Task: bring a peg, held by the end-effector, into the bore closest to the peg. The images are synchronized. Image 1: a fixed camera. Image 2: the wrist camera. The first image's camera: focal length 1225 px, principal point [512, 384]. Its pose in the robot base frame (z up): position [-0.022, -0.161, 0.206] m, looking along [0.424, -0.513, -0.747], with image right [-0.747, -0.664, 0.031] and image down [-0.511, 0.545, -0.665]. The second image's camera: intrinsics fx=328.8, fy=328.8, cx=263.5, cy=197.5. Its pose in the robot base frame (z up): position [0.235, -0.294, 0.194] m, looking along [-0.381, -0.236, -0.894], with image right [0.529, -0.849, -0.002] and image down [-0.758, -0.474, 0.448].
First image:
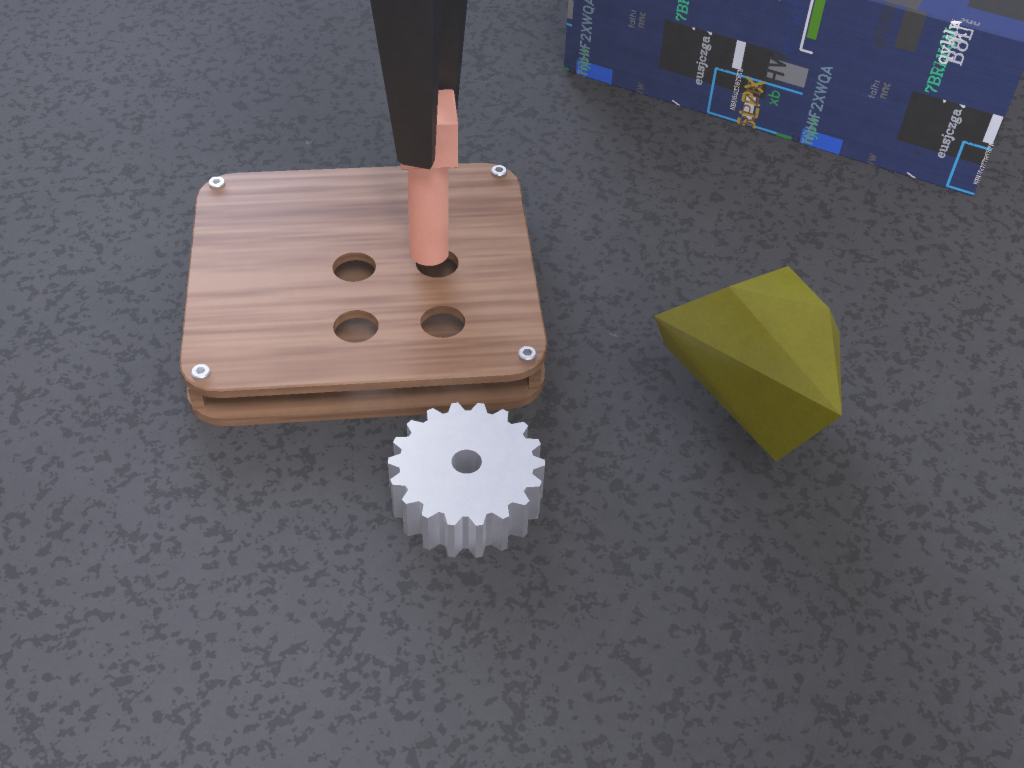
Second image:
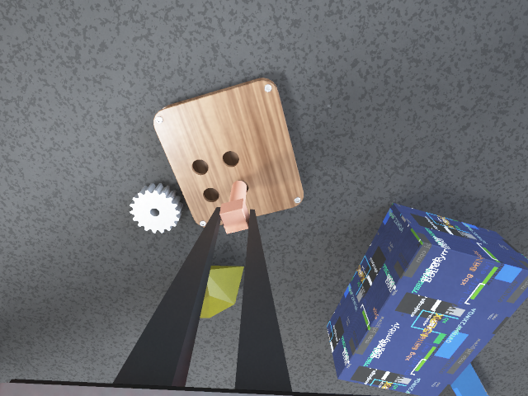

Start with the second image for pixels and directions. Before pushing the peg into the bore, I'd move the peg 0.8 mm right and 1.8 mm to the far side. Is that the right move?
Yes. It's already straight, so go ahead.
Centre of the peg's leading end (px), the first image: [429, 256]
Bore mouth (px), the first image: [437, 262]
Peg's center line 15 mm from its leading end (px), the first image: [428, 211]
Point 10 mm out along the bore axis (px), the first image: [436, 234]
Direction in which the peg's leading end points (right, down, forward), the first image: [-0.04, 0.67, 0.74]
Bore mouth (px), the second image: [240, 187]
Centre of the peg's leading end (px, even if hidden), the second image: [239, 186]
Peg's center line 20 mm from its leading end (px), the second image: [237, 199]
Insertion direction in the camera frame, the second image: [0.00, -0.45, 0.89]
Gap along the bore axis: 2.3 mm
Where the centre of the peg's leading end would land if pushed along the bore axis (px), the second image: [239, 185]
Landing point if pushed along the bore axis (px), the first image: [429, 263]
